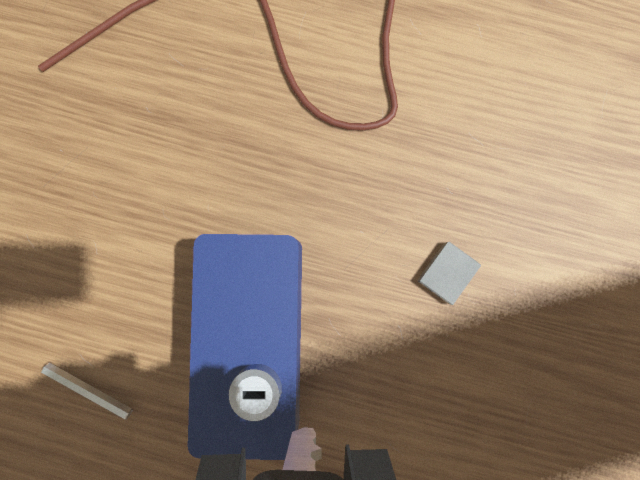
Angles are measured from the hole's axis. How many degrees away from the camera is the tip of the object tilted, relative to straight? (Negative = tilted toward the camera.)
-2°
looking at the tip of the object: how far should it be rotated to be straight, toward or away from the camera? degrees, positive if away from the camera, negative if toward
+2°
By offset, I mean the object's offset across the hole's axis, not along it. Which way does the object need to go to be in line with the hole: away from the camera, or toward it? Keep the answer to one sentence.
It needs to go away from the camera.
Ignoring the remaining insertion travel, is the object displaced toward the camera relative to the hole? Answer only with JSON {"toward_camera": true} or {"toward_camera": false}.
{"toward_camera": true}
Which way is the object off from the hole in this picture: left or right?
right
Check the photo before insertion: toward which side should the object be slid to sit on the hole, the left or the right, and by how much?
The left, 20.1 mm
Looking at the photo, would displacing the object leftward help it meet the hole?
Yes
